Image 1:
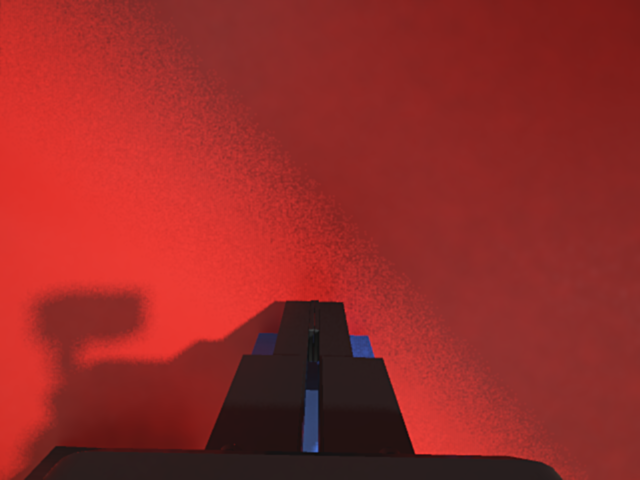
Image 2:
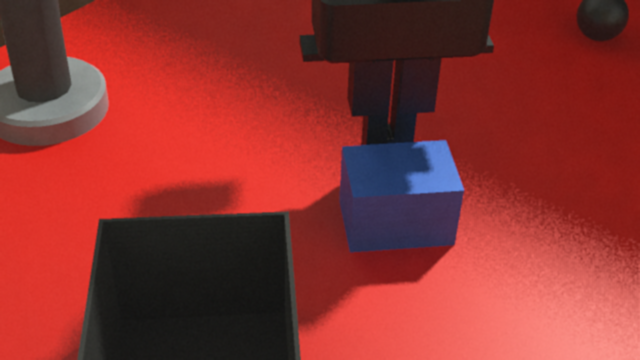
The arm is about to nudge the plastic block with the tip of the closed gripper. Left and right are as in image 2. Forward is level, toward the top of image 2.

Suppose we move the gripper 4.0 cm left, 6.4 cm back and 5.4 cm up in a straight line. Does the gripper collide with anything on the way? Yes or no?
Yes
